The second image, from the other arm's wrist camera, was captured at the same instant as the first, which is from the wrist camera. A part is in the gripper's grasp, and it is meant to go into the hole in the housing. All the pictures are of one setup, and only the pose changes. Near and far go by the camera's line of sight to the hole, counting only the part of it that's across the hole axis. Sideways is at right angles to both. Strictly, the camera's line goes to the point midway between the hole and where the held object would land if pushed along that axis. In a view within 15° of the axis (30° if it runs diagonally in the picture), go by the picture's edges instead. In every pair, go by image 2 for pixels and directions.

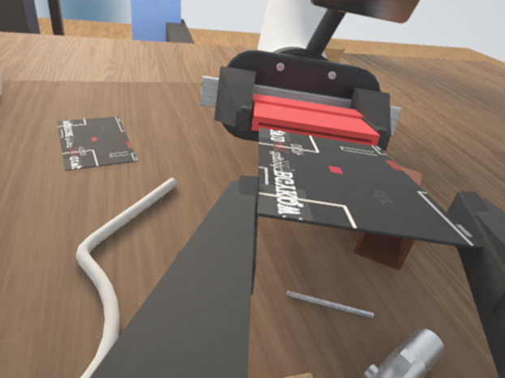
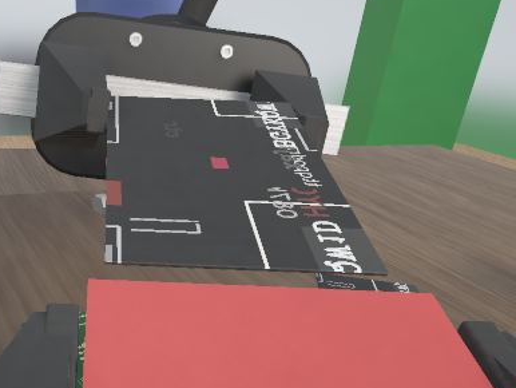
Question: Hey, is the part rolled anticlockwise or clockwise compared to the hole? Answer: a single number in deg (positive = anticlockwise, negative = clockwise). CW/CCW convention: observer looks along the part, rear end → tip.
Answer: 0
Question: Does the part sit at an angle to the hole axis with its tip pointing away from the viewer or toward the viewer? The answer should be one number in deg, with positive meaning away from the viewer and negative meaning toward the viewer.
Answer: 0
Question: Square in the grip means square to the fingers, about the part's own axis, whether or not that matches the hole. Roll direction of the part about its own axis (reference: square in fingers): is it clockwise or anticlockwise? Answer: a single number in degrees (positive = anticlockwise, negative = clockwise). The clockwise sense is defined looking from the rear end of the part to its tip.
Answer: -5
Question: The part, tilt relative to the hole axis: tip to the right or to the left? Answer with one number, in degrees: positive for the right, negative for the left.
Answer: 0
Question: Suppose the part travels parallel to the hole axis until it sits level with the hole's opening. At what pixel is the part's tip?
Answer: (255, 301)

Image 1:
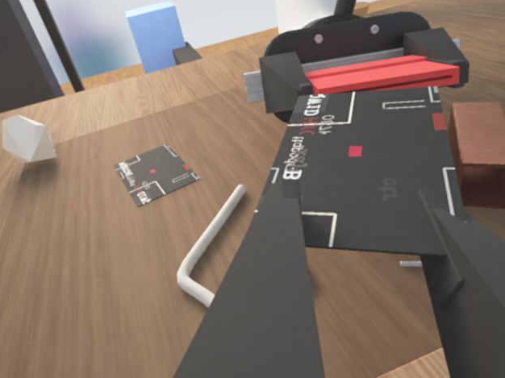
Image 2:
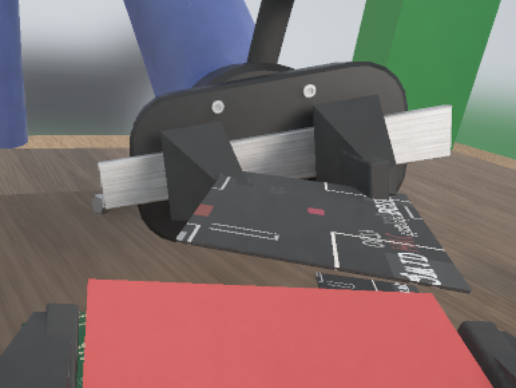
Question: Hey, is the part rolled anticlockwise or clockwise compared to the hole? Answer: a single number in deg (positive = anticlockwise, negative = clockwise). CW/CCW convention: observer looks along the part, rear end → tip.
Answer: 0
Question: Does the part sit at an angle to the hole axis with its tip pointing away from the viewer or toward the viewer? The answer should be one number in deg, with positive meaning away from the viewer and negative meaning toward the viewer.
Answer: -22
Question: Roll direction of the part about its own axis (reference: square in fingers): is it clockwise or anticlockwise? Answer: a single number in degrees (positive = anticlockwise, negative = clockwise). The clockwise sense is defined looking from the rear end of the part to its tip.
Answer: 15
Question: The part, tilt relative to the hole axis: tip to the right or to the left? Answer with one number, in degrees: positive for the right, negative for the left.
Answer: -8
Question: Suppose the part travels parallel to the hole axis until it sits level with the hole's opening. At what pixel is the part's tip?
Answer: (330, 300)

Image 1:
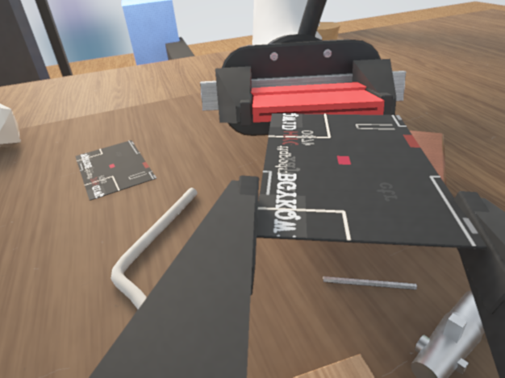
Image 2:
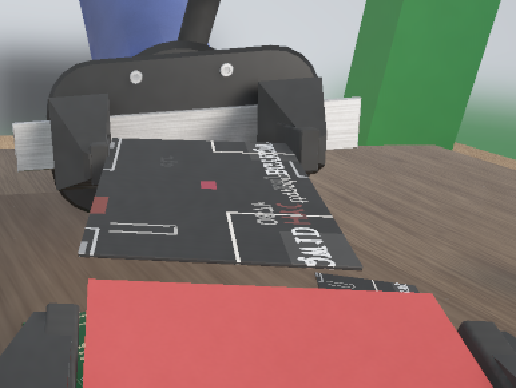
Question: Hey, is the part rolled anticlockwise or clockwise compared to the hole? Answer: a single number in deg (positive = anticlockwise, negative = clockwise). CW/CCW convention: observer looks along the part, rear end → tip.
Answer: -2
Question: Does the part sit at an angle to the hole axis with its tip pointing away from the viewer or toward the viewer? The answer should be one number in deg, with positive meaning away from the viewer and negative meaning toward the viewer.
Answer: -10
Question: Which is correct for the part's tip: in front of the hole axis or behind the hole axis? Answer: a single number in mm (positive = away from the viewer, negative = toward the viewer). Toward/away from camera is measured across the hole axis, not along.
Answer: -2
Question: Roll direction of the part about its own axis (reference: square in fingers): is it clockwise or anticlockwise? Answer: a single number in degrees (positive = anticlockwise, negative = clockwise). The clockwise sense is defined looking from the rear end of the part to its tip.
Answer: 5
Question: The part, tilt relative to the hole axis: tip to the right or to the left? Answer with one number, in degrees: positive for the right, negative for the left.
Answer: -1
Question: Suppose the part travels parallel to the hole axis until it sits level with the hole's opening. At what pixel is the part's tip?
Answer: (225, 298)

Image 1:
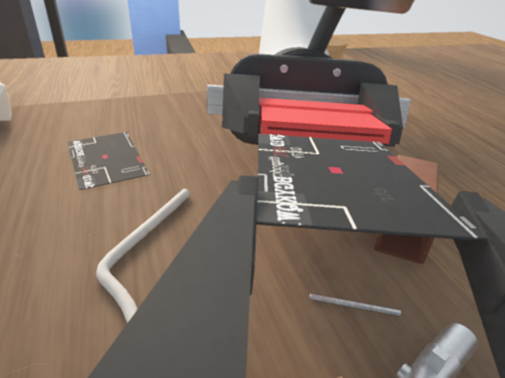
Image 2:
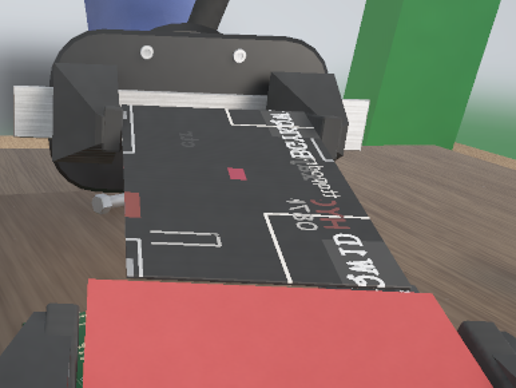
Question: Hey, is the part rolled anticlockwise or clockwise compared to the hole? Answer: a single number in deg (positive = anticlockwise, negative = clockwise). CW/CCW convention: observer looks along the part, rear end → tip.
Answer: 0
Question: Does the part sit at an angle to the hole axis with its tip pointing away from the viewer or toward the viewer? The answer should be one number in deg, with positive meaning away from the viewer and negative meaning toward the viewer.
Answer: 0
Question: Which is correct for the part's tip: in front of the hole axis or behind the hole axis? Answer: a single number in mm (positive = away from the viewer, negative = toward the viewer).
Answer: 3
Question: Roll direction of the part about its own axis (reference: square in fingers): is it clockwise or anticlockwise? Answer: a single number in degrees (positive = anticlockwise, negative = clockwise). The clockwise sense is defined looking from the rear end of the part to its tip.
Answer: 0
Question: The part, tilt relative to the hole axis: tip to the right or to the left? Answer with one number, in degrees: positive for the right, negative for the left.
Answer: 0
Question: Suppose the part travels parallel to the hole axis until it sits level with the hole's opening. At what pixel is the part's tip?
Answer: (277, 309)

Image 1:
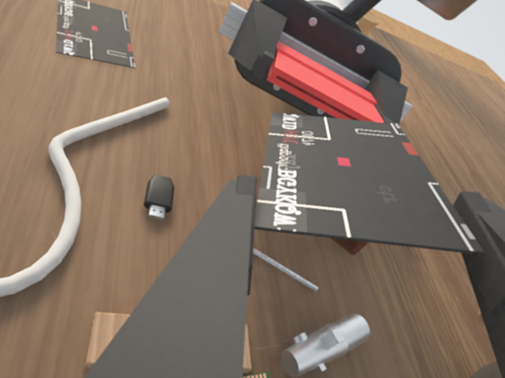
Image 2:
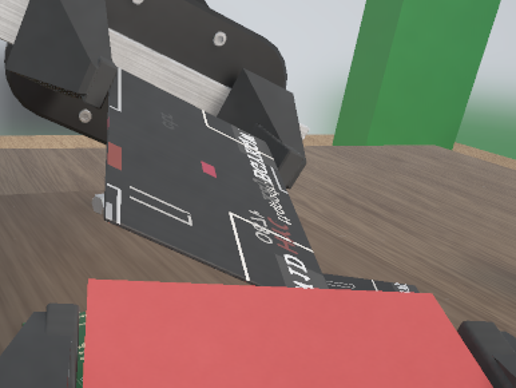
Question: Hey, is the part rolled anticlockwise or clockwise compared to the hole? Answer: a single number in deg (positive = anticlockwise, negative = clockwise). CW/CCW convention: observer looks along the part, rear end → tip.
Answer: 24
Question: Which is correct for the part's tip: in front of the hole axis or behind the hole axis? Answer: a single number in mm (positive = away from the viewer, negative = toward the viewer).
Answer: 1
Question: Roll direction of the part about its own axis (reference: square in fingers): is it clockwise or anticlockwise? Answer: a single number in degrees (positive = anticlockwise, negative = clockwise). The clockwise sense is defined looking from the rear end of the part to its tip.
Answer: 0
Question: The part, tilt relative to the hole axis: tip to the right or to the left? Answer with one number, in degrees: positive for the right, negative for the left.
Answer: -1
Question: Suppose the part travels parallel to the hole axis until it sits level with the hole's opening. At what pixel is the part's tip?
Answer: (238, 308)
